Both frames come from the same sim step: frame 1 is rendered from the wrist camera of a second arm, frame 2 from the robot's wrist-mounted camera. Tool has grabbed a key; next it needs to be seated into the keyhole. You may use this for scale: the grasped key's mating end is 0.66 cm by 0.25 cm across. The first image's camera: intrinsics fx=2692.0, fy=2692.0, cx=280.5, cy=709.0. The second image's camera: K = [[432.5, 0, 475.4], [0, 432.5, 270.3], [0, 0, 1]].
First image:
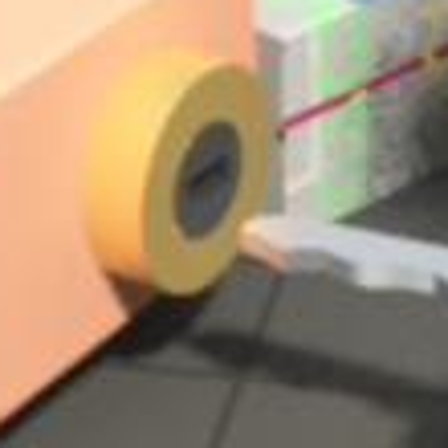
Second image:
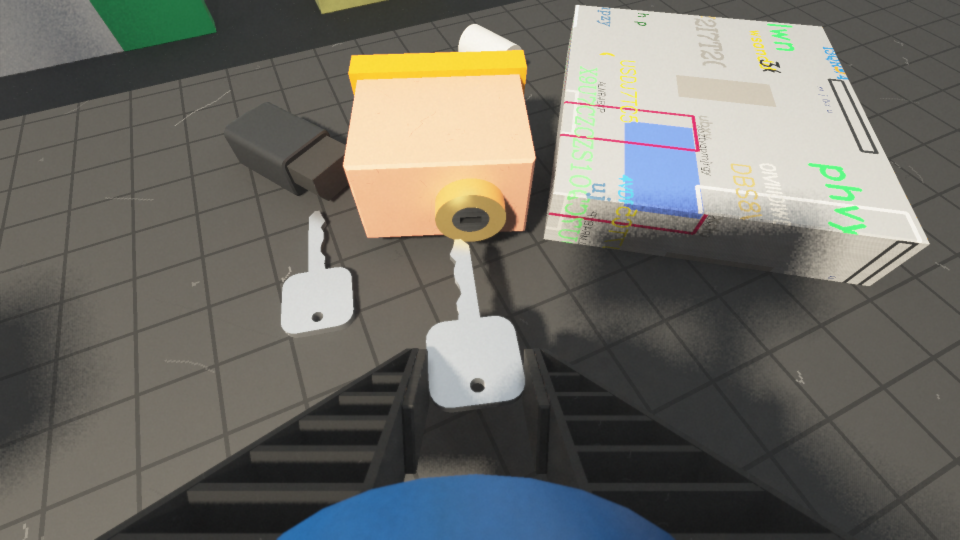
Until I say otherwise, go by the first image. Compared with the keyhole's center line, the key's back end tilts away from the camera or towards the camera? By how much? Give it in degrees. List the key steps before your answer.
If it were straight, the key would be seen about 61° from end-on
It's seen about 62° from end-on
Its back end leans 62 - 61 = 1° away from the camera, so its leading end points towards the camera
So: 1° away
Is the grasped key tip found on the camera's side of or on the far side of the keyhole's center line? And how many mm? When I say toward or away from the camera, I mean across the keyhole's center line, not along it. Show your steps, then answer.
The first image: leading end at (246, 234), keyhole at (208, 180)
The second image: leading end at (457, 241), keyhole at (470, 219)
Let g be the gap along the axis, d the offset away from the first image's camera, and s the offset downward in the first image
s ≈ 4.0 mm
In the first image it looks 5.2 mm out along the axis: 0.86 g + 0.5 d = 5.2
In the second image it looks -4.7 mm across the axis (right is positive): 0.8 d - 0.6 s = -4.7
Solving: g = 7.7 mm, d = -2.9 mm
So: 2.9 mm to the camera's side
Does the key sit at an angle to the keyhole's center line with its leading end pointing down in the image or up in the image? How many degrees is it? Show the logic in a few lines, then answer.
Leading end at (246, 234)
20 mm back along its center line: (425, 273)
If it were straight, that would be at (418, 290)
The difference has a component of 18.2 px up in the image
At about 10.44 px/mm, that's 18.2 / 10.44 = 1.7 mm
Its back end leans asin(1.7 / 20) = 5° that way, so its leading end points down in the image
So: 5° down
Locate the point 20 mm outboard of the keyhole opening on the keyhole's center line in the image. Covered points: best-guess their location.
(375, 232)
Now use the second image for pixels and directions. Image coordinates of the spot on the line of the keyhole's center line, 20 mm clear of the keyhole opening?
(473, 269)
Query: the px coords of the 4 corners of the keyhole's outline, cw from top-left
(459, 217), (481, 216), (481, 222), (460, 223)
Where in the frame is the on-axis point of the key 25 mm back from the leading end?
(466, 305)
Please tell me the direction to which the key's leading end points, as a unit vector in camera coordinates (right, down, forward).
[-0.13, -0.79, 0.60]
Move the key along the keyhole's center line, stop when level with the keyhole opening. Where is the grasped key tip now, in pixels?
(457, 223)
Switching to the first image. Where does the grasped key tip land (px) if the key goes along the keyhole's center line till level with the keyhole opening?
(182, 214)
